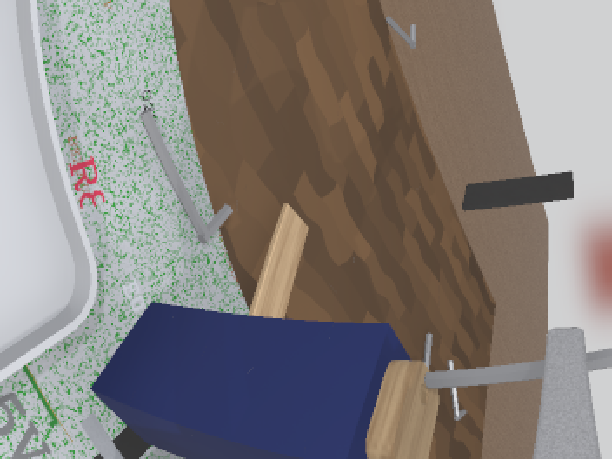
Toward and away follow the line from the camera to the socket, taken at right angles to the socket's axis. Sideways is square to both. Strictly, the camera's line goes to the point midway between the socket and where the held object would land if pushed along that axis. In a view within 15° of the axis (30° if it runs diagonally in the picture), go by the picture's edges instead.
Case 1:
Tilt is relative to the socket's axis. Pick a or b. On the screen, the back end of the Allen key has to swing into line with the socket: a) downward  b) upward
a
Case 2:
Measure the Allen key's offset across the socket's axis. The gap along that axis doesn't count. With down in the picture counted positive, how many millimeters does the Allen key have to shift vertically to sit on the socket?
4 mm
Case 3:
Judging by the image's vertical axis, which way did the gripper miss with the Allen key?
Up
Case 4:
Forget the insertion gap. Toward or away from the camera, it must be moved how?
Toward the camera
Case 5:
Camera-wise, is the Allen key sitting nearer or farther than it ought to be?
farther
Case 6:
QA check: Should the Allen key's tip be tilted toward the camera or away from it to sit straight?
The tip should be tilted 8° toward the camera.
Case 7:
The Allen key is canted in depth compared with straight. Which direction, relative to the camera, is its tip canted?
Away from the camera
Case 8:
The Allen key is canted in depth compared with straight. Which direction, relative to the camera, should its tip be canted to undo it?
Toward the camera
